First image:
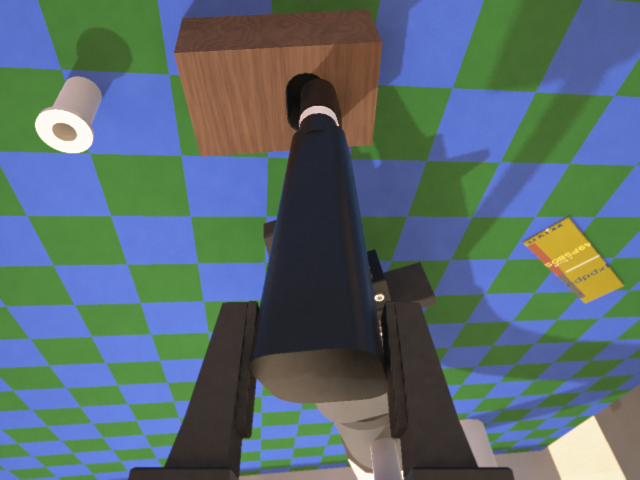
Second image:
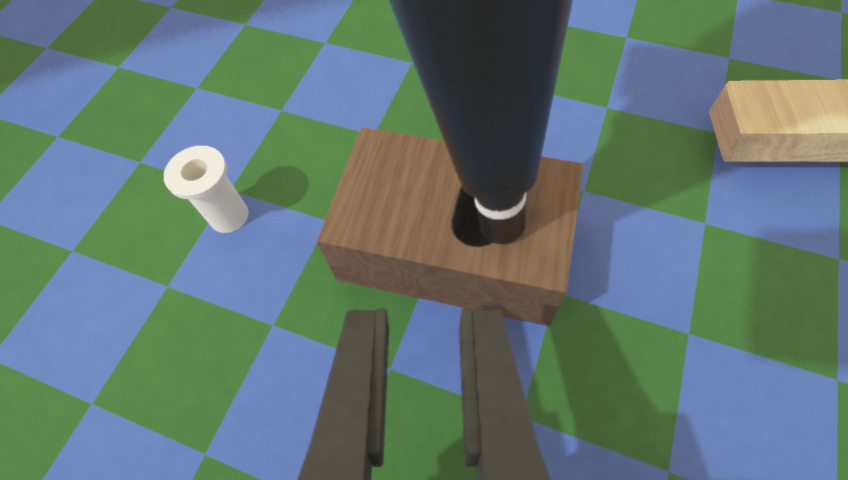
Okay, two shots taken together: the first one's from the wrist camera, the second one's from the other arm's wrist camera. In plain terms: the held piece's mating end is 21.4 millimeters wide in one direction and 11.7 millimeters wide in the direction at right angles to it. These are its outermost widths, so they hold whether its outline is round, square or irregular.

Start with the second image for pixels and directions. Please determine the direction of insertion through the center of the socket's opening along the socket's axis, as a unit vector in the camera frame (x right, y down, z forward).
[0.06, 0.47, 0.88]

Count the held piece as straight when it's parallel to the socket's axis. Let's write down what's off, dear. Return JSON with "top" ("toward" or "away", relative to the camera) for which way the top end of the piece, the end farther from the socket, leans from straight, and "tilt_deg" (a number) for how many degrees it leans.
{"top": "toward", "tilt_deg": 4}

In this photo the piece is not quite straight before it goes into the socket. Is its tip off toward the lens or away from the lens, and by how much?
Away from the lens, 4°

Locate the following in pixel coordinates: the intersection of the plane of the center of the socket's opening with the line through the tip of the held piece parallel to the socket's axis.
(501, 211)

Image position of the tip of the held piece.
(501, 208)

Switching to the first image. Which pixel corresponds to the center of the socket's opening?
(306, 104)

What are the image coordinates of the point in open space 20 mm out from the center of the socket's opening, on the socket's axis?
(311, 138)

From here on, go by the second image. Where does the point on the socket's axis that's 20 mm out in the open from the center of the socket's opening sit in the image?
(484, 163)

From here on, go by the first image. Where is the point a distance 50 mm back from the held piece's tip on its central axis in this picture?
(322, 215)

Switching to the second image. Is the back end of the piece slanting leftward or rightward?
It slants leftward.

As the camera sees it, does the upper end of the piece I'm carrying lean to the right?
No

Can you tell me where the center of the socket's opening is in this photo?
(480, 208)

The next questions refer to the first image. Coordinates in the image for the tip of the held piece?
(321, 104)

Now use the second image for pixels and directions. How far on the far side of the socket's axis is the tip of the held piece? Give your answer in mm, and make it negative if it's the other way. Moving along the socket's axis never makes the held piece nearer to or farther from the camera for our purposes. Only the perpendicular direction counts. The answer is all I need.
-0.1

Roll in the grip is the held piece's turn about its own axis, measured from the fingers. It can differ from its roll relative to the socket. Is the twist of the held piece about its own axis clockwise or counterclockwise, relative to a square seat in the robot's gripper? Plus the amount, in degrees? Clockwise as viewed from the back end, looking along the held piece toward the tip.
Counterclockwise, 13°

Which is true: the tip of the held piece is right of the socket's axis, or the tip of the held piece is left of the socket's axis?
Right

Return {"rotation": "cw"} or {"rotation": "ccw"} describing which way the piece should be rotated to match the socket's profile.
{"rotation": "cw"}

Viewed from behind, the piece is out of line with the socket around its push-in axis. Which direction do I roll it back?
Clockwise

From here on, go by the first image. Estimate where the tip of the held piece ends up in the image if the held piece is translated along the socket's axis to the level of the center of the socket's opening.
(321, 102)

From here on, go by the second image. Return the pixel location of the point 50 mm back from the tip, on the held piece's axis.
(489, 75)

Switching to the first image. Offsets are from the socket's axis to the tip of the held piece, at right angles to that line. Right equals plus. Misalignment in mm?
5.4 mm

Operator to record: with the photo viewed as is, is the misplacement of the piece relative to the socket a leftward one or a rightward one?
Rightward
